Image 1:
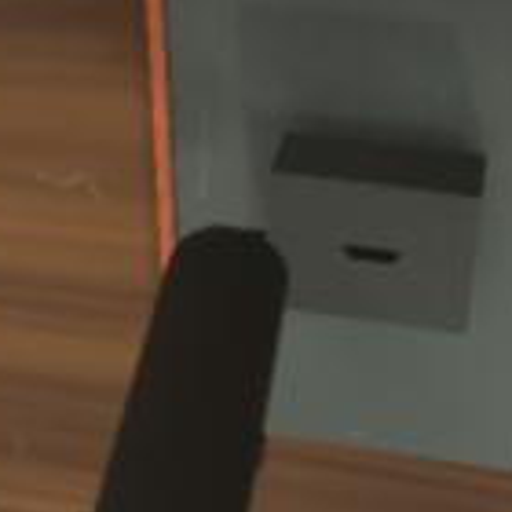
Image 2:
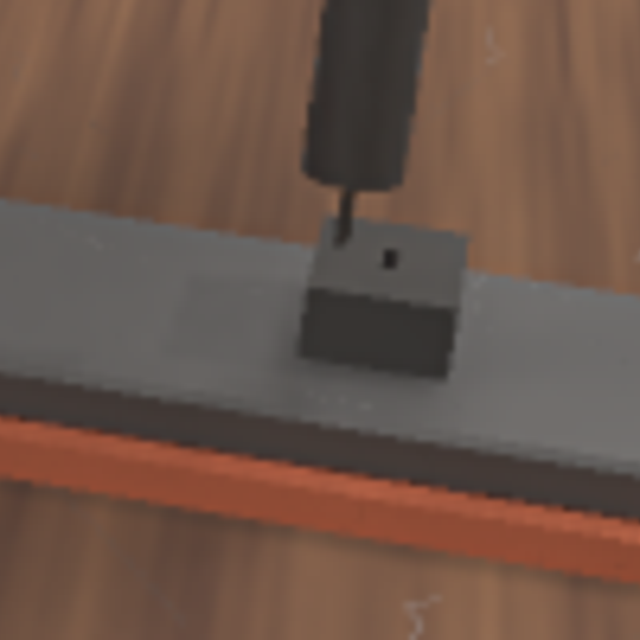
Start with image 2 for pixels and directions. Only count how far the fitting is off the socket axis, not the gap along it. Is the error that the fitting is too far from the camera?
No
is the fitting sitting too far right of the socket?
no
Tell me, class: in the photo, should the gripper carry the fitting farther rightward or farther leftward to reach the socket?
It should carry it farther rightward.
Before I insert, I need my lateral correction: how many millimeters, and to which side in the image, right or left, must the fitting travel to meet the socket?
4 mm, right
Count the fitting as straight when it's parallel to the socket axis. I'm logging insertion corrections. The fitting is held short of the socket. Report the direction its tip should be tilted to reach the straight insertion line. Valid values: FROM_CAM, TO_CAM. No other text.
FROM_CAM
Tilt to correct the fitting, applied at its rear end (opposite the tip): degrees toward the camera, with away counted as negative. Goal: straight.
5°
